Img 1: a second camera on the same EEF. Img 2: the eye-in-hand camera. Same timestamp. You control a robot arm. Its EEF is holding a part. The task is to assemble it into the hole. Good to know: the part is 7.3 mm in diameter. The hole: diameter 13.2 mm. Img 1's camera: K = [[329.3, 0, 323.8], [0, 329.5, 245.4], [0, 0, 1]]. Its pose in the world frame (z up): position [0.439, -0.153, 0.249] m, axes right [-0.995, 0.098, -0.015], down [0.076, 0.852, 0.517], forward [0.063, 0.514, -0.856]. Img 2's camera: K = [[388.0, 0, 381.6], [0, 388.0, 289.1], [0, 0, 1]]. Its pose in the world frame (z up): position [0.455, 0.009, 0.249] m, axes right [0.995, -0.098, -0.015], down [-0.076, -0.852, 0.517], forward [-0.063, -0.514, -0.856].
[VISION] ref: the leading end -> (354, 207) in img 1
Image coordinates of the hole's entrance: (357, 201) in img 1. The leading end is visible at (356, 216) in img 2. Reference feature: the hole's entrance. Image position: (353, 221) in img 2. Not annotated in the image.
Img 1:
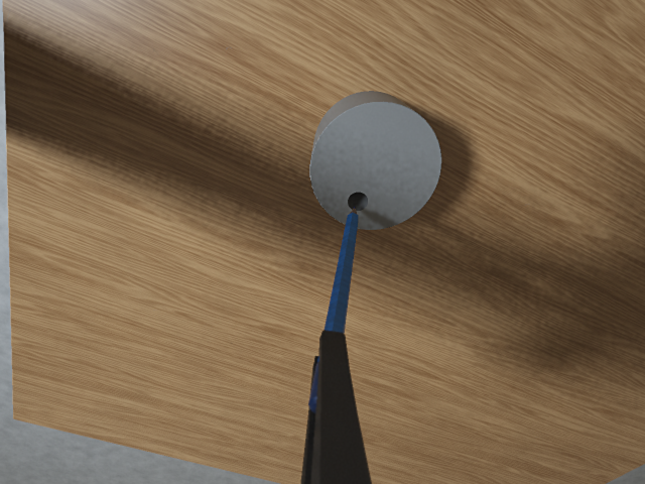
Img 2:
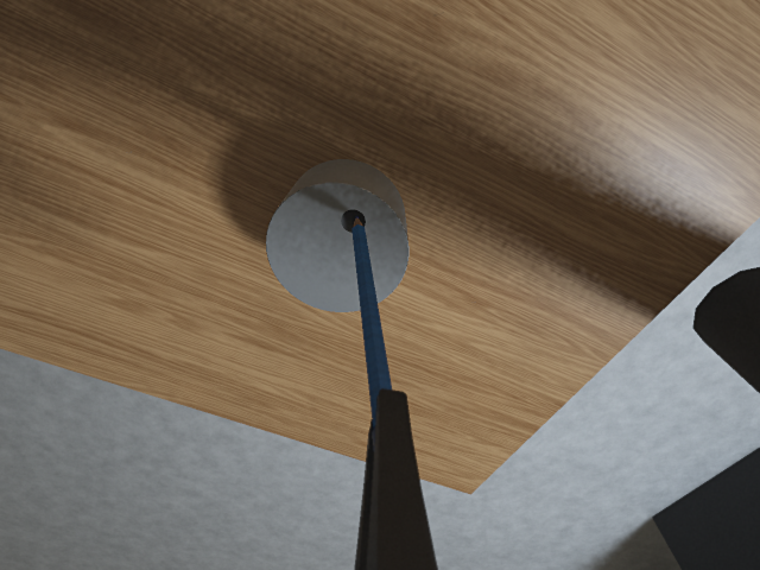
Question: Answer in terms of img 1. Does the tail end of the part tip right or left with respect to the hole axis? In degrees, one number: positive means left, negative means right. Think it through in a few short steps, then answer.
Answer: Leading end at (354, 207)
50 mm back along its center line: (348, 242)
If it were straight, that would be at (360, 247)
The difference has a component of 10.8 px left
At about 1.95 px/mm, that's 10.8 / 1.95 = 5.5 mm
Its tail end leans asin(5.5 / 50) = 6° that way, so its leading end points right
Final answer: +6

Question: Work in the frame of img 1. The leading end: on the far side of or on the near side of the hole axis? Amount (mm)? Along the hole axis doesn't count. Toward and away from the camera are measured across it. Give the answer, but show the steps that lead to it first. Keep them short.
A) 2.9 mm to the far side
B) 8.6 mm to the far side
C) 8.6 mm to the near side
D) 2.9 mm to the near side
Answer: Img 1: leading end at (354, 207), hole at (357, 201)
Img 2: leading end at (356, 216), hole at (353, 221)
Let g be the gap along the axis, d the offset away from img 1's camera, and s the offset to the right in img 1
s ≈ -2.7 mm
In img 1 it looks 3.2 mm out along the axis: 0.41 g + 0.91 d + 0.01 s = 3.2
In img 2 it looks -2.9 mm out along the axis: 0.37 g - 0.84 d + 0.39 s = -2.9
Solving: g = 1.5 mm, d = 2.9 mm
Final answer: A

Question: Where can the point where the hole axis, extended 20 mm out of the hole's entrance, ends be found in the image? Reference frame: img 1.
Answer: (360, 215)

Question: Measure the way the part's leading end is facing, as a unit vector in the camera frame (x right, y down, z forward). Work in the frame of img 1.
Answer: [0.14, -0.46, 0.88]

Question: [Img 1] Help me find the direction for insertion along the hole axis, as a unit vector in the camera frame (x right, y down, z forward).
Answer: [0.01, -0.52, 0.86]

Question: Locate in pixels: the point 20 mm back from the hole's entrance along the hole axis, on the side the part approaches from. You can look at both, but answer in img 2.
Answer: (350, 236)

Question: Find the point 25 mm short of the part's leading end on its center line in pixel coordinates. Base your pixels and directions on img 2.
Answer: (359, 237)

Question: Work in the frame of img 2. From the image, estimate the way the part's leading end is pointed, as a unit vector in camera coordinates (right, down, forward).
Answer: [-0.11, -0.56, 0.82]

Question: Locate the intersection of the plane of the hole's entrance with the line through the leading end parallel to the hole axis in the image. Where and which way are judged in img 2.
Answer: (356, 215)

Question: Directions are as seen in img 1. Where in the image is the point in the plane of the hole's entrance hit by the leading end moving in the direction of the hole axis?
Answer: (354, 206)

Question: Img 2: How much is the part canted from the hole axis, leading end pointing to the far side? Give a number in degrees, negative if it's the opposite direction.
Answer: -2

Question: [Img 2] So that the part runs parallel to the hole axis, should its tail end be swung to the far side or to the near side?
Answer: Near side

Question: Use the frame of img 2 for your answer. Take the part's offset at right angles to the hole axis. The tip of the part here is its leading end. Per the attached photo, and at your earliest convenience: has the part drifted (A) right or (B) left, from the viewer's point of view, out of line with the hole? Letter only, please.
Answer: A

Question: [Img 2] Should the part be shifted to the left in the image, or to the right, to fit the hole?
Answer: It should be shifted to the left.
